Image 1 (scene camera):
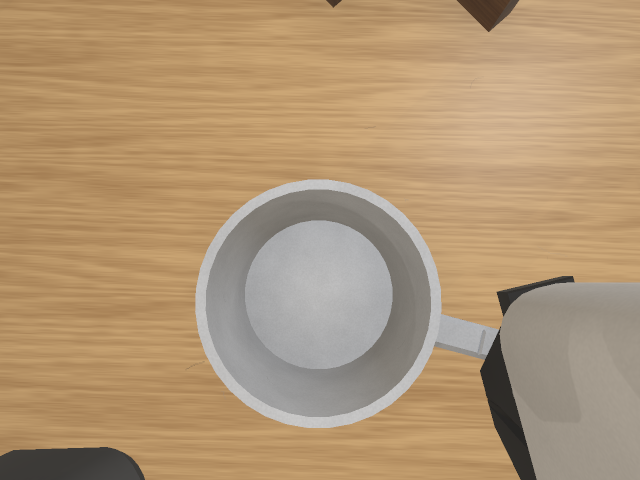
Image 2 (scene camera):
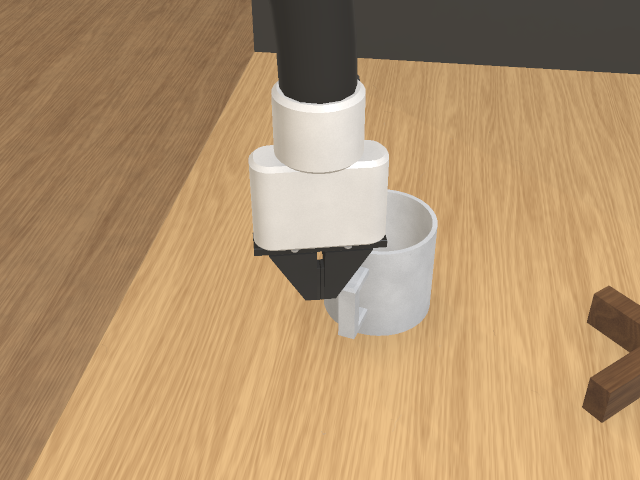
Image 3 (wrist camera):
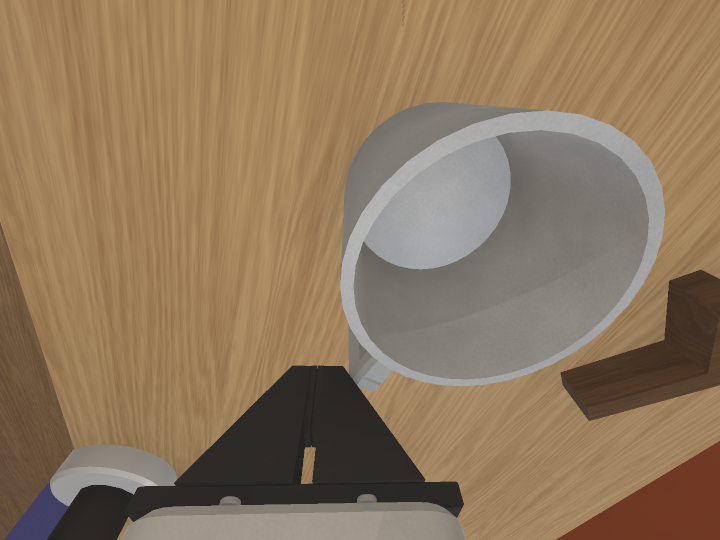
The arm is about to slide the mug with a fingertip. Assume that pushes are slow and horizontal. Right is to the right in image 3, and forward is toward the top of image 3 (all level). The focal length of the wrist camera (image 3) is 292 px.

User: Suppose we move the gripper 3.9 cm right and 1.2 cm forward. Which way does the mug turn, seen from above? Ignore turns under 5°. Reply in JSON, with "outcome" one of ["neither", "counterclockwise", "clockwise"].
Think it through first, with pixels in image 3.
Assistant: The push goes from [318, 372] to [413, 349].
In image 3, it goes mostly right.
The center of mass is at [437, 234]. Projected to the push's height, it's at [458, 266].
The push's line passes below the center of mass.
Pushing right, below the center of mass, turns it counterclockwise.
Answer: {"outcome": "counterclockwise"}

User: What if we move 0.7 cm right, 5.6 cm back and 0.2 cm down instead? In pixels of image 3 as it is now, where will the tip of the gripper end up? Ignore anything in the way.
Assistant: [339, 441]

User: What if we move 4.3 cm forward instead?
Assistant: [308, 286]

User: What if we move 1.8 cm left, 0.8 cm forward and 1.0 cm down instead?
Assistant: [277, 341]

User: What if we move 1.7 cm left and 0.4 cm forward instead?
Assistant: [275, 366]

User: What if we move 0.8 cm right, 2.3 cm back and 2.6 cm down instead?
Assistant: [339, 361]

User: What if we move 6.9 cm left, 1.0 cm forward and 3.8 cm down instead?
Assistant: [185, 302]
